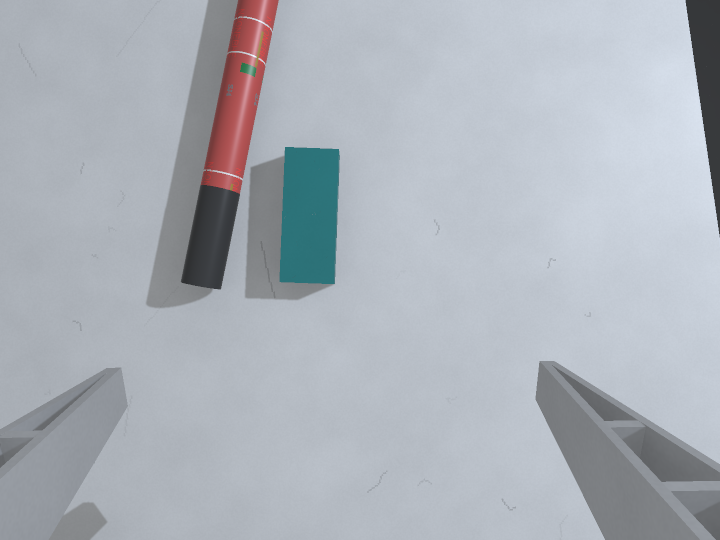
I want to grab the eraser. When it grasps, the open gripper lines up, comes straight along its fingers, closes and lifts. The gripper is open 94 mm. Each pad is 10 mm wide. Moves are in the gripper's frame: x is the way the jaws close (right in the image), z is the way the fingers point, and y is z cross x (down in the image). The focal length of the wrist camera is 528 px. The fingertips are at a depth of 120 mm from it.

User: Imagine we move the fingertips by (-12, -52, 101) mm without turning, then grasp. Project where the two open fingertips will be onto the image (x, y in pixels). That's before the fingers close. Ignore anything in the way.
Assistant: (182, 126) and (431, 123)

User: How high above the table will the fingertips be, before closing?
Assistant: 27 mm

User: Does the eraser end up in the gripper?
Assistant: No

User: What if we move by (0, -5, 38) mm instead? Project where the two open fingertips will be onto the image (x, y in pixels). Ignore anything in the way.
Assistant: (175, 305) and (496, 300)

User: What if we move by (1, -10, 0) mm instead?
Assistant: (122, 349) and (545, 342)
